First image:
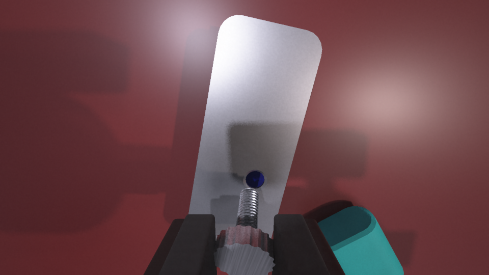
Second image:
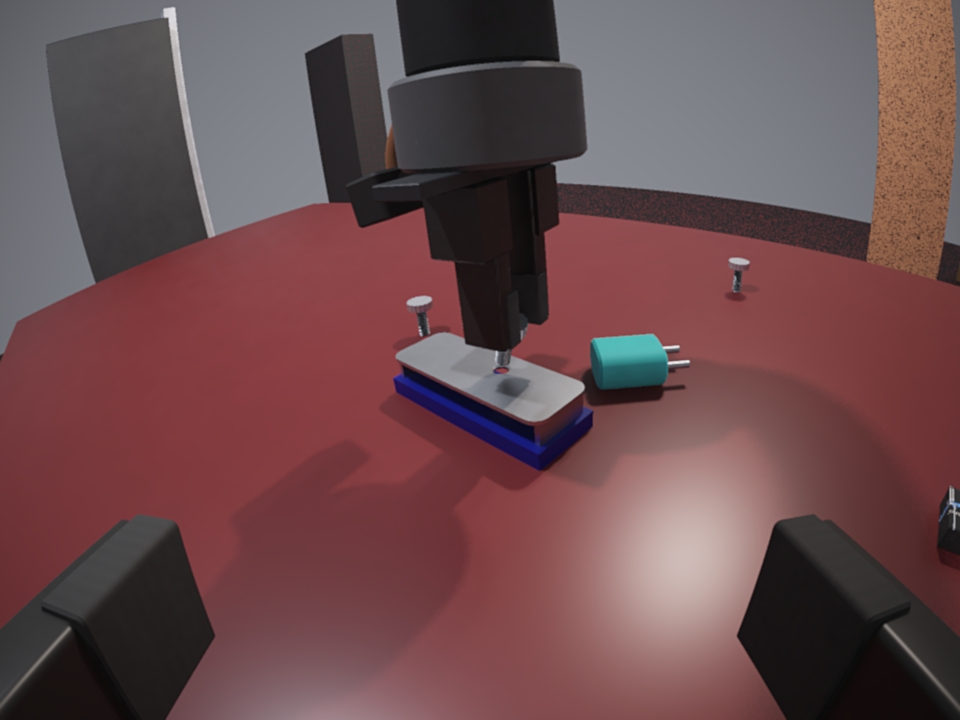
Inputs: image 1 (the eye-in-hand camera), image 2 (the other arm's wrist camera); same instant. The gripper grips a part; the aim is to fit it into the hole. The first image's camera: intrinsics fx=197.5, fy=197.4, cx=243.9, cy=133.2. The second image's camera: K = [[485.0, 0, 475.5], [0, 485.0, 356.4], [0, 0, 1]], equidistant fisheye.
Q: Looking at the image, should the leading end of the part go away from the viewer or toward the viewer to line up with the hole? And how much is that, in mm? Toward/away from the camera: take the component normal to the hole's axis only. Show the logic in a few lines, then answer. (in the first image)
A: The first image: leading end at x=249, y=193, hole at x=255, y=180
The second image: leading end at x=502, y=362, hole at x=500, y=368
Let g be the gap along the axis, d the offset away from the first image's camera, and s the offset to the right in the first image
s ≈ -2.8 mm
In the first image it looks 5.1 mm out along the axis: 0.44 g + 0.9 d + 0.03 s = 5.1
In the second image it looks 3.5 mm out along the axis: 0.87 g - 0.24 d + 0.43 s = 3.5
Solving: g = 6.2 mm, d = 2.7 mm
Final answer: 2.7 mm toward

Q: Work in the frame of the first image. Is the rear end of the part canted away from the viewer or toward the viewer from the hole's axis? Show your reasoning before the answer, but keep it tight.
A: Leading end at x=249, y=193
20 mm back along its center line: x=245, y=238
If it were straight, that would be at x=251, y=225
The difference has a component of 14.9 px away from the viewer
At about 2.63 px/mm, that's 14.9 / 2.63 = 5.7 mm
Its rear end leans asin(5.7 / 20) = 17° that way, so its leading end points toward the viewer
Final answer: Away
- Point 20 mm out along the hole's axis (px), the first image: x=258, y=206
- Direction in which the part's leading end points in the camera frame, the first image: [0.10, -0.49, 0.87]
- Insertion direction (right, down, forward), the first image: [0.00, -0.21, 0.98]
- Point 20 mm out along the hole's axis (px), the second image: x=497, y=335
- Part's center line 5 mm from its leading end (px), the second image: x=503, y=355
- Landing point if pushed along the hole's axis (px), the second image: x=503, y=372
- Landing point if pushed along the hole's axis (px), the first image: x=249, y=187
